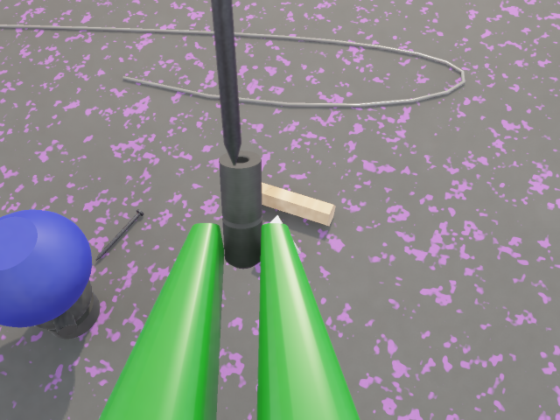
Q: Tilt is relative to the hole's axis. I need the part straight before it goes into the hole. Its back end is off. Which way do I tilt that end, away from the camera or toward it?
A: Away from the camera.
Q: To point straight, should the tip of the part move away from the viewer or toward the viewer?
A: toward
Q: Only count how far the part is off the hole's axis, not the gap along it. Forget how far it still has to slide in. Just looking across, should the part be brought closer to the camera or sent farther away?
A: farther away
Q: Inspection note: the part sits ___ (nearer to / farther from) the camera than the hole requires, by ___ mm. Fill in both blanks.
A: Nearer to, 42.0 mm
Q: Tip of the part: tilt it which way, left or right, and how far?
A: 2° to the left
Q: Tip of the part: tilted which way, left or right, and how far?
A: 2° to the right
